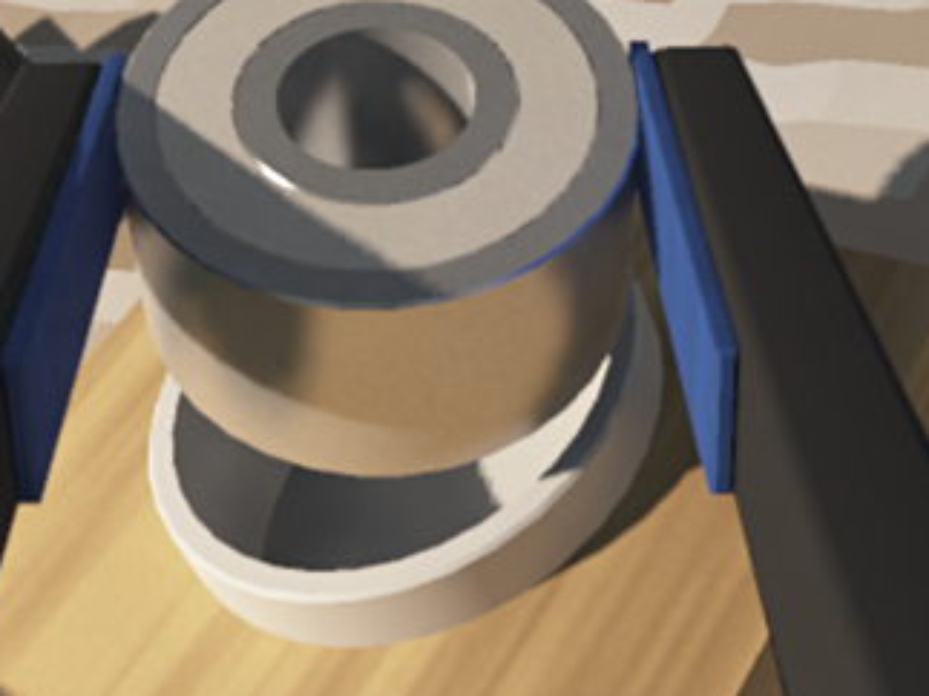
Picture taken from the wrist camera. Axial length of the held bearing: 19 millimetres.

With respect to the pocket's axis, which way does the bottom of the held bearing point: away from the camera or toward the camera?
away
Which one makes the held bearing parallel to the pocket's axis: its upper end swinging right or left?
left
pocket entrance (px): x=385, y=365
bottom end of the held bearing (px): x=384, y=263
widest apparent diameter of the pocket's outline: 476 px
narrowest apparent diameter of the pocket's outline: 329 px
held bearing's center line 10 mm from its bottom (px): x=380, y=181
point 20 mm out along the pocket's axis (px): x=294, y=198
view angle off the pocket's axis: 47 degrees
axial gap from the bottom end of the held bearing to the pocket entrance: 10.0 mm
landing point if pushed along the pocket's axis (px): x=427, y=344
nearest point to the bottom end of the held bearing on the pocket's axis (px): x=341, y=285
